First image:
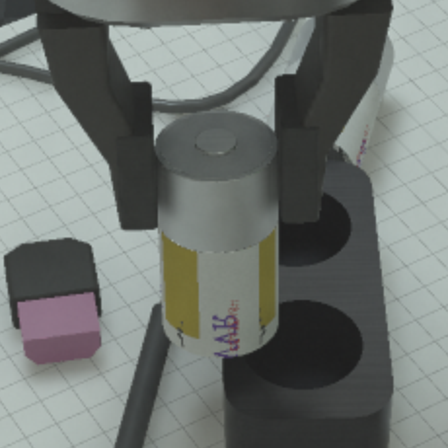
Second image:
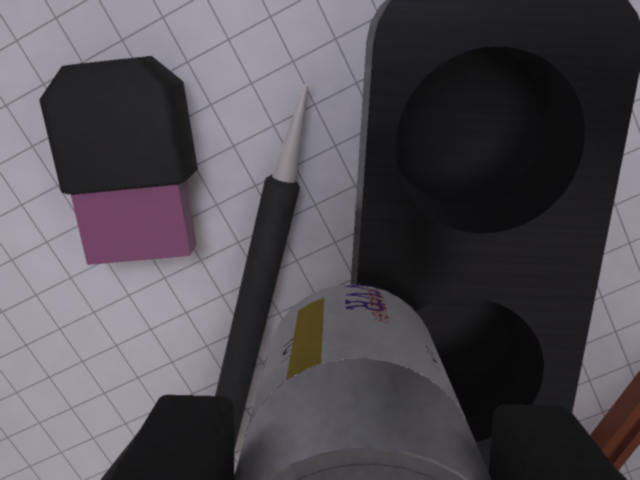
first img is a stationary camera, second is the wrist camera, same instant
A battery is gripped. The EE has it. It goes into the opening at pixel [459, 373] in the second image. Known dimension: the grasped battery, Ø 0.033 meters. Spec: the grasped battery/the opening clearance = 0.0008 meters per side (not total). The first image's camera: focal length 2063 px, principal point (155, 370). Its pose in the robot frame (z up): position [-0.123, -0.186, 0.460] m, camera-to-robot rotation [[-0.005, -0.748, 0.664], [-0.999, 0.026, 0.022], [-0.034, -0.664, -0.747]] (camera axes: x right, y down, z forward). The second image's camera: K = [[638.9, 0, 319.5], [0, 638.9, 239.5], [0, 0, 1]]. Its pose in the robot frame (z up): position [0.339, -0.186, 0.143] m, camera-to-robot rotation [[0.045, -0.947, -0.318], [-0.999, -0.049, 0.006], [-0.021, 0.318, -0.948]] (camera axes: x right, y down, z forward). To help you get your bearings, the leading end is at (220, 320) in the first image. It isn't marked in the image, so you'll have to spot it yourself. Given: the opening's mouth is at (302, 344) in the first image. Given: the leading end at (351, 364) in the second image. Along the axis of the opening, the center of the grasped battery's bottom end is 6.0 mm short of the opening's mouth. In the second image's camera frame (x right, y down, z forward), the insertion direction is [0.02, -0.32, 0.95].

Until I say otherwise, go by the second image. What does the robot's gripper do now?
Swing the battery's back end 7° farther from the camera, pivoting on its leading end. Shift the battery 21.0 mm right and 10.3 mm farther from the camera. Then guide it straight in.
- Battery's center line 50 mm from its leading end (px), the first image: (217, 178)
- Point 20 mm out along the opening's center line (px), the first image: (303, 295)
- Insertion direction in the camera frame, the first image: [0.03, 0.66, 0.75]
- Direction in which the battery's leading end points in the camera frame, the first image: [0.04, 0.75, 0.66]
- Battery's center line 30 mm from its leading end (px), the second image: (356, 442)
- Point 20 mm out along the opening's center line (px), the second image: (480, 431)
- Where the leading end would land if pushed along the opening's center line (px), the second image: (350, 349)
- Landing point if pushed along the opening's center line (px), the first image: (220, 335)
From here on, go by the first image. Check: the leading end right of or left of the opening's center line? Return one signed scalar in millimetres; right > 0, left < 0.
-23.2
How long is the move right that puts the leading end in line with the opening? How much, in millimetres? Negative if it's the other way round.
23.2
